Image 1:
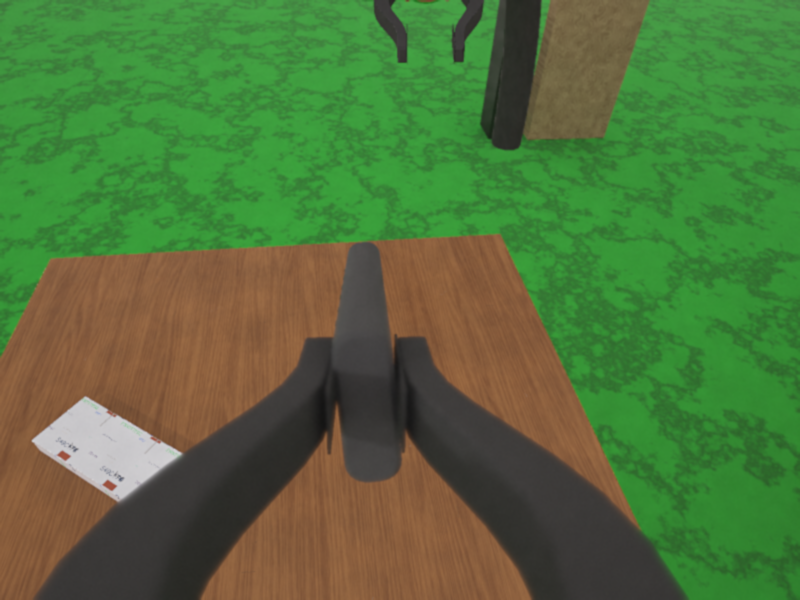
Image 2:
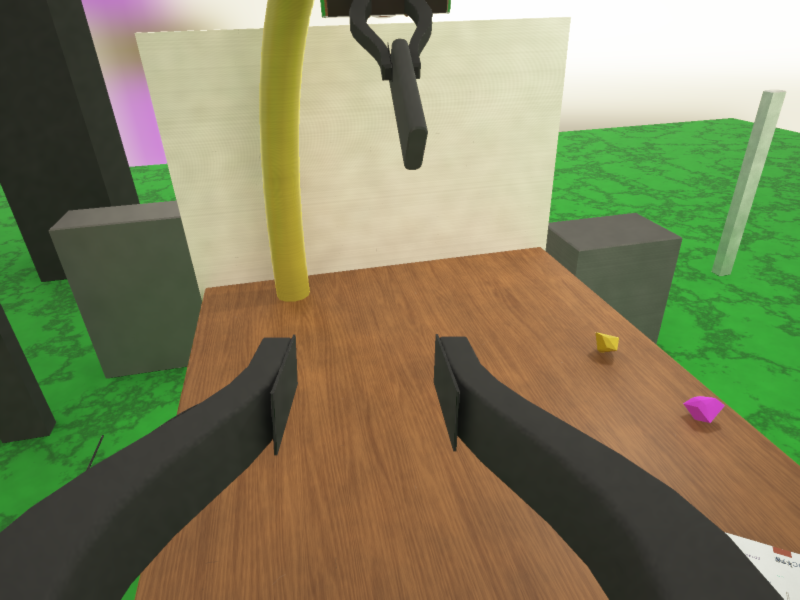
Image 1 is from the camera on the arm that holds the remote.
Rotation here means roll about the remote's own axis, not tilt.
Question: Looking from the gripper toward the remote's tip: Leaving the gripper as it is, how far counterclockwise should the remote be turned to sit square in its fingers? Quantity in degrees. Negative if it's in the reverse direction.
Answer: -5

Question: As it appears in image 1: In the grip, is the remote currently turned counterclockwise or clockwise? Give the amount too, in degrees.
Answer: counterclockwise, 5°

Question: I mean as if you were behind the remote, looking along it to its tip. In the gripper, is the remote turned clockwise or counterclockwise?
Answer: counterclockwise
